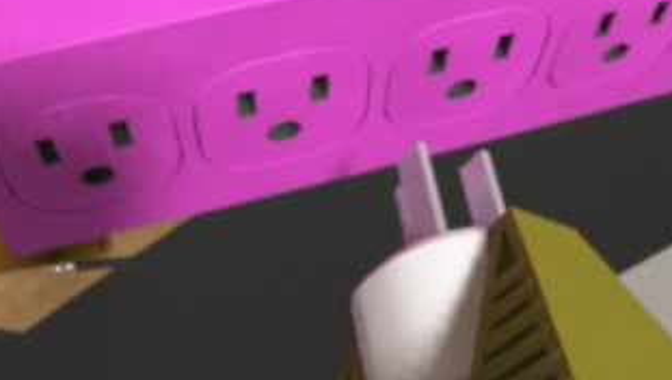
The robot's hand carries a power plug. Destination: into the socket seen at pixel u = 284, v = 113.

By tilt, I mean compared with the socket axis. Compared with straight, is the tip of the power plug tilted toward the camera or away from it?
The tip is tilted 2° away from the camera.
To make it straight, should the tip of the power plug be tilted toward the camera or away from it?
The tip should be tilted 2° toward the camera.
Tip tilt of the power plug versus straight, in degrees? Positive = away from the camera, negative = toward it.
+2°
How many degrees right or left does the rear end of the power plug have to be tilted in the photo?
8° right.
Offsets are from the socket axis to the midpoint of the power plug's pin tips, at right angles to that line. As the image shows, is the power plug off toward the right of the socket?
Yes
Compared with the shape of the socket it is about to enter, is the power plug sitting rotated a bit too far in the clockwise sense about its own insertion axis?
Yes
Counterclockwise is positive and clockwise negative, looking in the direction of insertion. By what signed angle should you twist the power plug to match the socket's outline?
+25°
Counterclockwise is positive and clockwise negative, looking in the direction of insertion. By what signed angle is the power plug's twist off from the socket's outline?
-25°
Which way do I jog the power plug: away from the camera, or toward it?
toward
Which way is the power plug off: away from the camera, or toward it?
away
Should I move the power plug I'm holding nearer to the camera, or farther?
I should move it nearer.
